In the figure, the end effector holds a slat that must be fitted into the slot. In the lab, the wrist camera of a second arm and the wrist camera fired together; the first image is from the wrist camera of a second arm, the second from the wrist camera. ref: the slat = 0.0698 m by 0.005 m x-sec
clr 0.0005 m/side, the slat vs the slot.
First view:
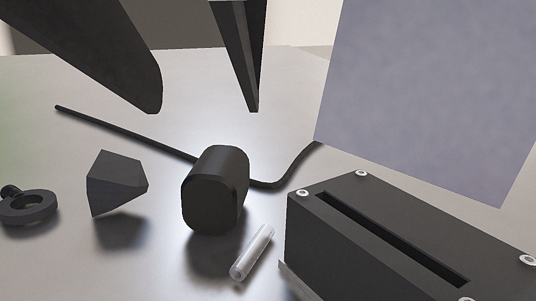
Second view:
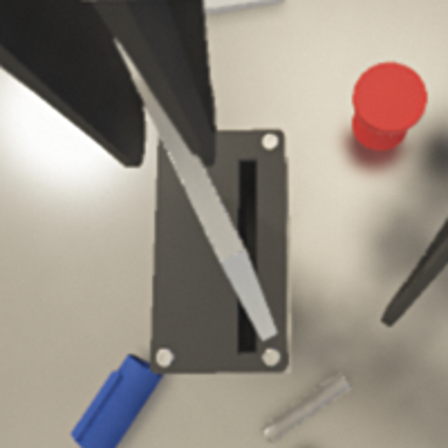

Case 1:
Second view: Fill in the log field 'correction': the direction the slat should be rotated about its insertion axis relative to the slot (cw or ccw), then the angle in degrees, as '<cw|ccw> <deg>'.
cw 26

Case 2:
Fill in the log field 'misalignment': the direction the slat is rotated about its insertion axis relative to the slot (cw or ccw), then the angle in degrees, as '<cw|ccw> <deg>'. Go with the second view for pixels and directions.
ccw 26

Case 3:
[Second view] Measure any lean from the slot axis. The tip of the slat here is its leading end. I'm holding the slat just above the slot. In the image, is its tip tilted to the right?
Yes

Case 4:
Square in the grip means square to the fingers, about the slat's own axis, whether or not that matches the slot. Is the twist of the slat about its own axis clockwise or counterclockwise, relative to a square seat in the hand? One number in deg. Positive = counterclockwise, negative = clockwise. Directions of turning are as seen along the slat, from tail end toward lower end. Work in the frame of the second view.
+26

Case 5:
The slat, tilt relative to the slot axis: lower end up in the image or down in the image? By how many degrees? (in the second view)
Down, 8 degrees

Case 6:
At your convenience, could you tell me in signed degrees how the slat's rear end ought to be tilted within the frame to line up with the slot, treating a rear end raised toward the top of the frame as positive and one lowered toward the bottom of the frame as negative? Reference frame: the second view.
-8°

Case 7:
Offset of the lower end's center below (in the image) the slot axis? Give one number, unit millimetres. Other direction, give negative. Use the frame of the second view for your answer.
0

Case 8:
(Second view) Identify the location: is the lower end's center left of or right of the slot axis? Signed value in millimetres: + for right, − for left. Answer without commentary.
-6
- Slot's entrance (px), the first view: [379, 230]
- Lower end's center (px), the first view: [399, 169]
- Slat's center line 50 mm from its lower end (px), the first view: [446, 35]
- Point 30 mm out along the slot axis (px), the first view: [390, 160]
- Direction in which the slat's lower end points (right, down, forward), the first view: [-0.14, 0.87, 0.48]
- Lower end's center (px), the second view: [222, 240]
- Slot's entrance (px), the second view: [247, 253]
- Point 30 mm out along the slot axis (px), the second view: [240, 237]
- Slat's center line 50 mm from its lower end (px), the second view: [192, 176]
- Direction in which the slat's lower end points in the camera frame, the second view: [0.08, 0.34, 0.94]
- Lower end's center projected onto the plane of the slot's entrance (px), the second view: [230, 253]
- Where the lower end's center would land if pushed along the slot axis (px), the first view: [389, 225]

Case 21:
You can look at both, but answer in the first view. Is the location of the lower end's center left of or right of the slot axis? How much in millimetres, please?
Right, 4 mm

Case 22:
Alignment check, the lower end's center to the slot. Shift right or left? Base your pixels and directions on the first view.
Left

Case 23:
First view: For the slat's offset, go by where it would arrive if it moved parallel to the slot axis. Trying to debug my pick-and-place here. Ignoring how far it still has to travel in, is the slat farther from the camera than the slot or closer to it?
Farther
